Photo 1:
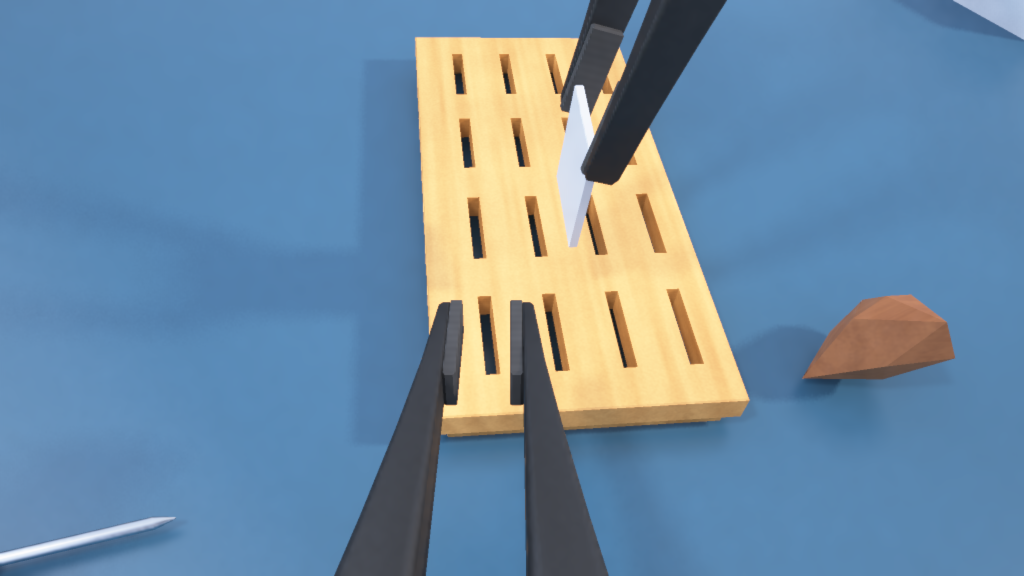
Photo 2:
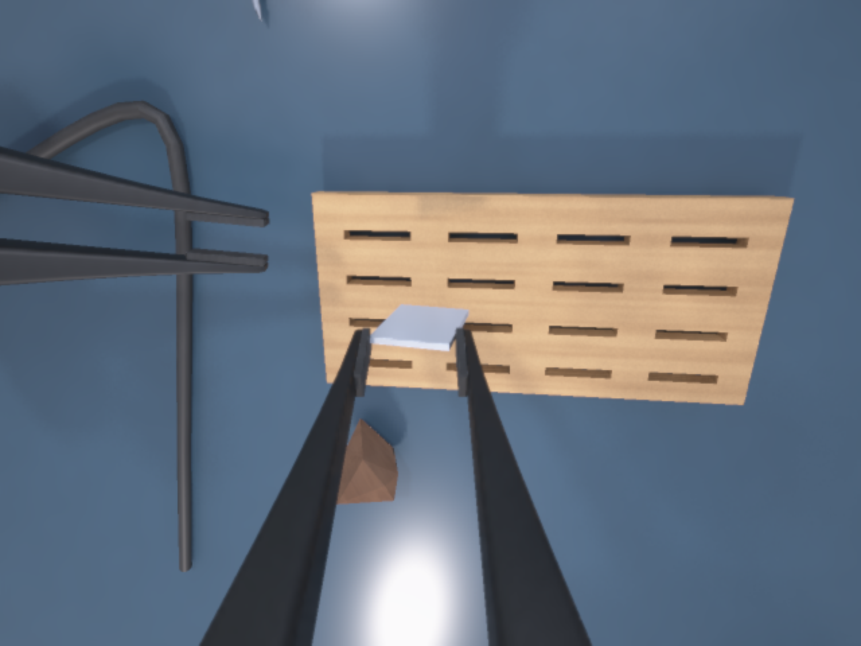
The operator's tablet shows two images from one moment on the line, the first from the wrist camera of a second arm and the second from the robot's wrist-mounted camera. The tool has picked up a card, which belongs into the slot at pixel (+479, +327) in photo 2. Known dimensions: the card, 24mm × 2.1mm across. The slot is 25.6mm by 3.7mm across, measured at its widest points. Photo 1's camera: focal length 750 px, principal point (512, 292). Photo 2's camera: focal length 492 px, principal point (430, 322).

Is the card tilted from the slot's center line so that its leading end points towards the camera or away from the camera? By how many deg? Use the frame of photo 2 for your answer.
towards, 1.3°
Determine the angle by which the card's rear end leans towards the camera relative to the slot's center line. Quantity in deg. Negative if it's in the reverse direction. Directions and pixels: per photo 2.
-1.3
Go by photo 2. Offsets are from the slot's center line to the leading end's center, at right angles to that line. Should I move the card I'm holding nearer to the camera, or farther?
I should move it farther.
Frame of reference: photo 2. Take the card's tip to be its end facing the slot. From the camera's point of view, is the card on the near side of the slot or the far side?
The near side.
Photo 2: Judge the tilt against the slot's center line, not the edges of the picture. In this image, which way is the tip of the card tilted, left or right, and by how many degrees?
Right, 7.6 degrees
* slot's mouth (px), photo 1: (593, 223)
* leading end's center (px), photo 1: (566, 210)
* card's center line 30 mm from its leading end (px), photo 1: (585, 127)
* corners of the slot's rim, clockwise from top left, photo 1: (580, 195), (592, 194), (608, 254), (595, 255)
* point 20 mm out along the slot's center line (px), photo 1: (604, 172)
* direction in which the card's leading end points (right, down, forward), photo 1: [-0.09, 0.55, 0.83]
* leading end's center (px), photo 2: (434, 309)
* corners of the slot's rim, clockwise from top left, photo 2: (446, 321), (512, 324), (512, 333), (446, 330)
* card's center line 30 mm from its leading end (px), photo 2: (410, 341)
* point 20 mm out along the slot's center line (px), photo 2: (478, 347)
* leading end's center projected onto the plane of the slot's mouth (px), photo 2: (440, 293)
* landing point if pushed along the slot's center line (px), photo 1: (557, 263)
